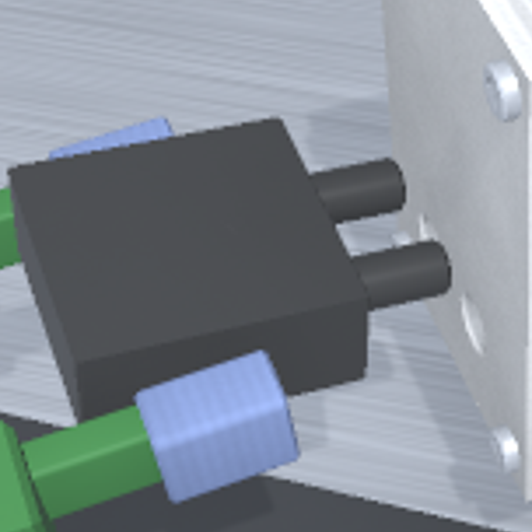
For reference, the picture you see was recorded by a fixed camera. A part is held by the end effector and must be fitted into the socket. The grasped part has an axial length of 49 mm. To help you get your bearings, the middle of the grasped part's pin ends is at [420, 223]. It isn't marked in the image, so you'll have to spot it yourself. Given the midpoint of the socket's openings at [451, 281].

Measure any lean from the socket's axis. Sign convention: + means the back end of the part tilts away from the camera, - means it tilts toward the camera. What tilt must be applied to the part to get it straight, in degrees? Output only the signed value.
+5

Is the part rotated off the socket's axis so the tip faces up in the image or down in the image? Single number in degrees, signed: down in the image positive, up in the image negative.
4

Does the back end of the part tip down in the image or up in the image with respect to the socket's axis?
up

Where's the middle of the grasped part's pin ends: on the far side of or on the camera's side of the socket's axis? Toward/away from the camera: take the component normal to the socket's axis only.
camera's side

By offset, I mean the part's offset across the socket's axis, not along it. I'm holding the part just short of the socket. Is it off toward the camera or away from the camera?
It's off toward the camera.

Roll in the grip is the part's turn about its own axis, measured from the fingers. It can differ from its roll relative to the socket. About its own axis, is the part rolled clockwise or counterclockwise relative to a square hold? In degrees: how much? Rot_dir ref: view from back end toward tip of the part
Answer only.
0 degrees

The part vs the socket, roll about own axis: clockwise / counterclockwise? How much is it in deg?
0 degrees

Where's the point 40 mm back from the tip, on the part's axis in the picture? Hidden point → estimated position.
[118, 288]

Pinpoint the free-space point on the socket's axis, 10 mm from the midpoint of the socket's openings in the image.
[382, 302]

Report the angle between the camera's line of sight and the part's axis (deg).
73 degrees

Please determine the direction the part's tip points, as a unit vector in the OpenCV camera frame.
[0.91, -0.22, 0.34]

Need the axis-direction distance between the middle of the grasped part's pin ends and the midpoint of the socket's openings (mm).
4.0 mm

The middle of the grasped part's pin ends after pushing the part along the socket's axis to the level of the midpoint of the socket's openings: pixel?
[448, 215]

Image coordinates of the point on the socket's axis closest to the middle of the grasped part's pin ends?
[424, 290]
